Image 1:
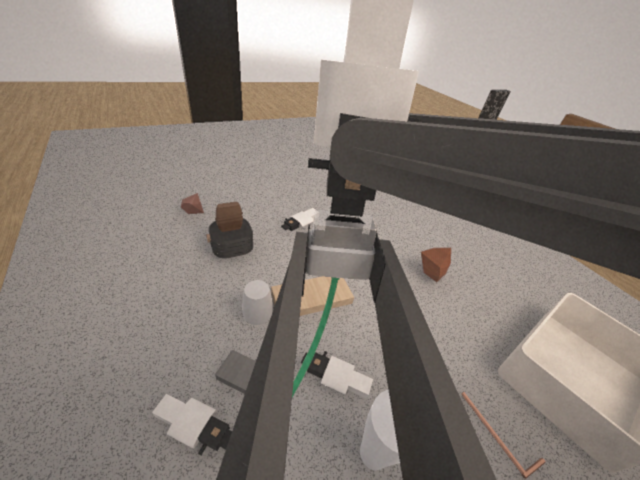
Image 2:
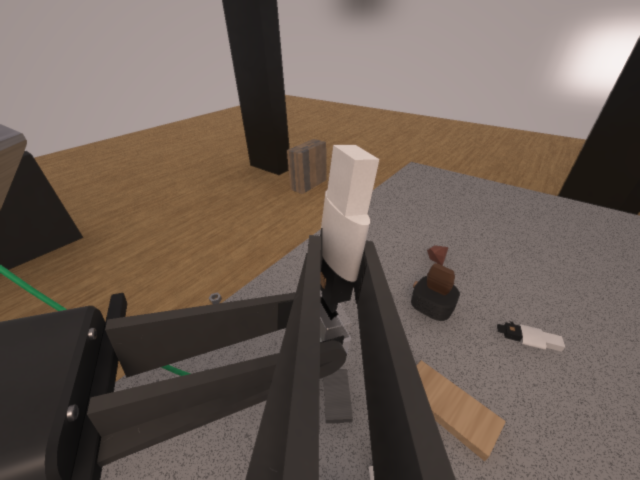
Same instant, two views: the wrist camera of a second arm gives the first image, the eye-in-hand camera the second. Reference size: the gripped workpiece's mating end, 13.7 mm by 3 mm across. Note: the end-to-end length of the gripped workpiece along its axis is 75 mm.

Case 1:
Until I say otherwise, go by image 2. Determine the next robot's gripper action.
It's lined up and straight, so guide it straight in.
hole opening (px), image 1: (344, 219)
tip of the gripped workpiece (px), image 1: (346, 213)
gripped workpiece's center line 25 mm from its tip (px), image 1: (355, 154)
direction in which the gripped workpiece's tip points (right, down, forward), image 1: [-0.10, 0.85, 0.52]
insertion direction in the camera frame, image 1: [-0.10, 0.85, 0.52]
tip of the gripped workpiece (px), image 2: (329, 303)
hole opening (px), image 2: (328, 306)
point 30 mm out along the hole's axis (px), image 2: (337, 258)
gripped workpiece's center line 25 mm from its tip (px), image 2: (336, 262)
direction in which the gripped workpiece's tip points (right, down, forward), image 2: [-0.11, 0.84, 0.53]
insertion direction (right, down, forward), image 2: [-0.11, 0.84, 0.53]
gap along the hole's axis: 2.5 mm
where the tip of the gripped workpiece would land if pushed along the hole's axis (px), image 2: (328, 306)
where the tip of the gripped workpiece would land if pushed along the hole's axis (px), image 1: (345, 219)
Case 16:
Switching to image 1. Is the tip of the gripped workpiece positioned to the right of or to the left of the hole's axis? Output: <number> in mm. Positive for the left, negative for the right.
-0.1
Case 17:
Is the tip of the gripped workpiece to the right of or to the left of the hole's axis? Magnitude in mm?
0.1 mm right
